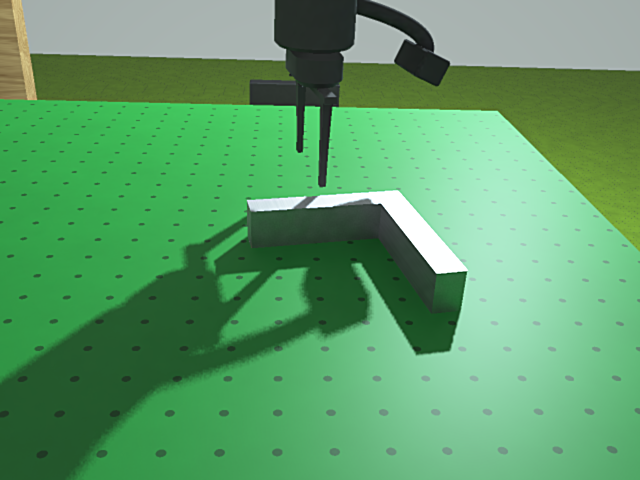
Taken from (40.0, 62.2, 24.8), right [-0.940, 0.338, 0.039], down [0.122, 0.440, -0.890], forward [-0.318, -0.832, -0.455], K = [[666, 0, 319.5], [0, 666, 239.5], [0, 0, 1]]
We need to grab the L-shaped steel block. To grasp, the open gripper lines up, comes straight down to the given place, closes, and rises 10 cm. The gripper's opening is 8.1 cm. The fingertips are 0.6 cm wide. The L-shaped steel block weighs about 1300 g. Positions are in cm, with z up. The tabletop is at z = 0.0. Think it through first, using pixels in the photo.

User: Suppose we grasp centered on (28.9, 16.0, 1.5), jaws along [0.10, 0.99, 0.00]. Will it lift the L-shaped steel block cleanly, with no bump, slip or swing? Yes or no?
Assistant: Open fingertips: (235, 207) and (250, 252)
Their height above the table: 1.5 cm
Way in: clear.
Between the pads: nothing. They close 0.3 cm to the side of it.
Answer: No
